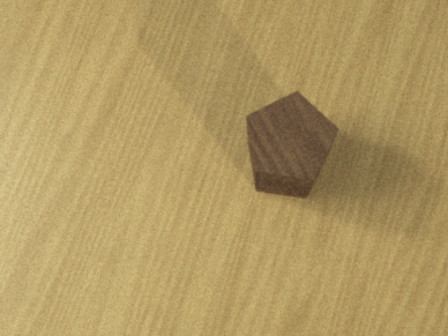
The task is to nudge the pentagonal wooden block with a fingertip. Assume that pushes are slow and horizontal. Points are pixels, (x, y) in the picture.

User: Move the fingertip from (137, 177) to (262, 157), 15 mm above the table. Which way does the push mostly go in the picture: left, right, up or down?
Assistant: right

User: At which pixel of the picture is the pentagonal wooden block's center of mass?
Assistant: (288, 149)

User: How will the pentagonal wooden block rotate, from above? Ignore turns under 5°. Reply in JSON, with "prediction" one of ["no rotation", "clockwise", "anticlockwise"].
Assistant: {"prediction": "no rotation"}
